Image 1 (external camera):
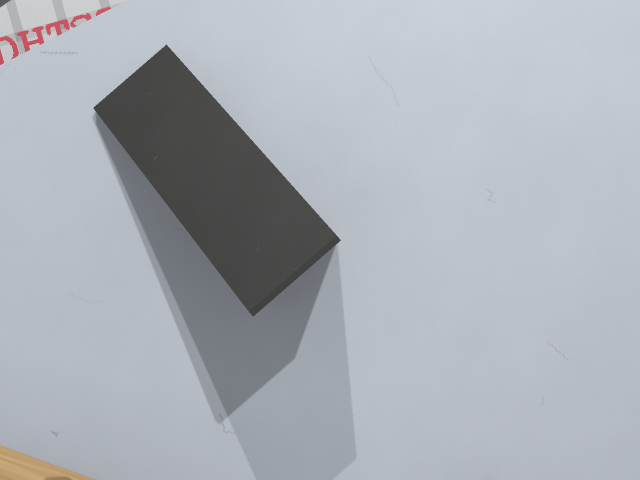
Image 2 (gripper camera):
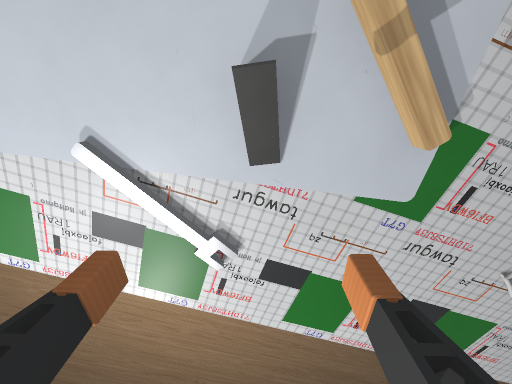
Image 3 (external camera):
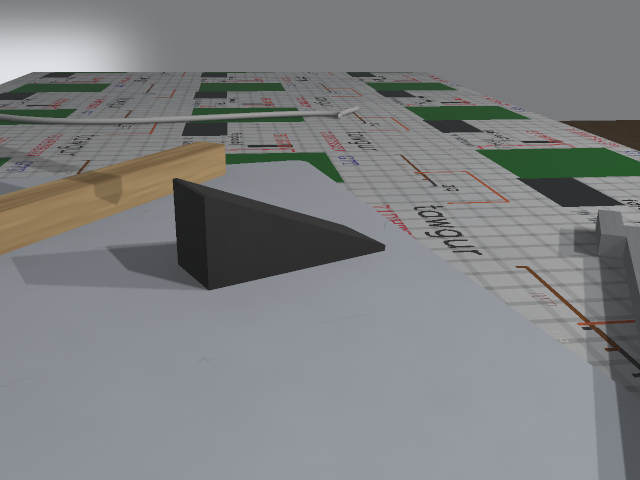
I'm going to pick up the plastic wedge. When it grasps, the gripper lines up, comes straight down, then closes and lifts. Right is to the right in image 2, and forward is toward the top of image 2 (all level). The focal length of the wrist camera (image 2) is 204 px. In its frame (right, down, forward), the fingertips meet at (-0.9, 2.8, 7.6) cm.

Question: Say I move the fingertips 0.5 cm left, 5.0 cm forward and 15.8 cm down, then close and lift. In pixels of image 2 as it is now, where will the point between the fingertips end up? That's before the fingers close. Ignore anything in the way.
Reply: (246, 108)

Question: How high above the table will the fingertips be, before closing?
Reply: 0.8 cm

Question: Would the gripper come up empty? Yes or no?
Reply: No
